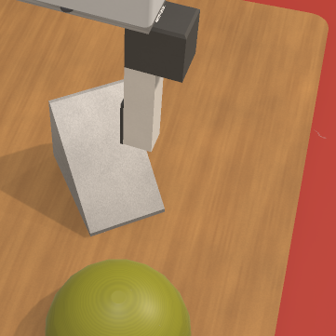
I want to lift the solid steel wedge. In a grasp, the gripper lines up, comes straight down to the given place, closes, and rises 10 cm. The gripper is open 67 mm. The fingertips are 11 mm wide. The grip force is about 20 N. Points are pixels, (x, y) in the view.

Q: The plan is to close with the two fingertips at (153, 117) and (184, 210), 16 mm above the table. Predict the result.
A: The fingers miss it, and close on air.
